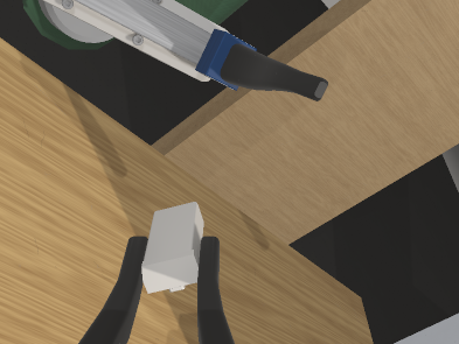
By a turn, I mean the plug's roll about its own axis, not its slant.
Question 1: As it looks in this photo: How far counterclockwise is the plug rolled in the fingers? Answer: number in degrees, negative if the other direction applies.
15
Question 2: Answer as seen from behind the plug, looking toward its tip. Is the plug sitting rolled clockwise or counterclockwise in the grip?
Counterclockwise
